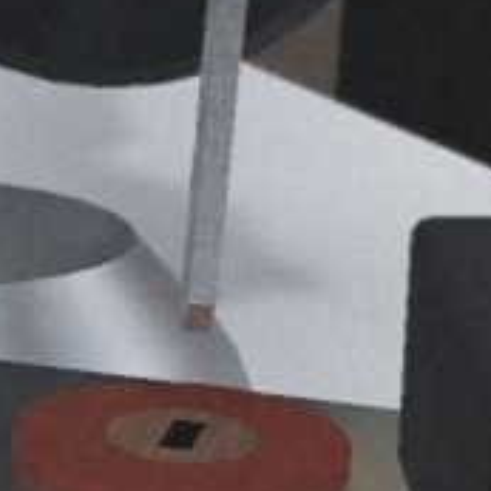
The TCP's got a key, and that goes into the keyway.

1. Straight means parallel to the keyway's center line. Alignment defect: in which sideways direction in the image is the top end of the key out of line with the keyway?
Right
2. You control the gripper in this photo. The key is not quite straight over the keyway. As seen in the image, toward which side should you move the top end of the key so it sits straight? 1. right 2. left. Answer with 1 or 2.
2
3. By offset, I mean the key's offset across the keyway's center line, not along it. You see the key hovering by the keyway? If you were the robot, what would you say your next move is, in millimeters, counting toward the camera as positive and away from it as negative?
+2.8 mm
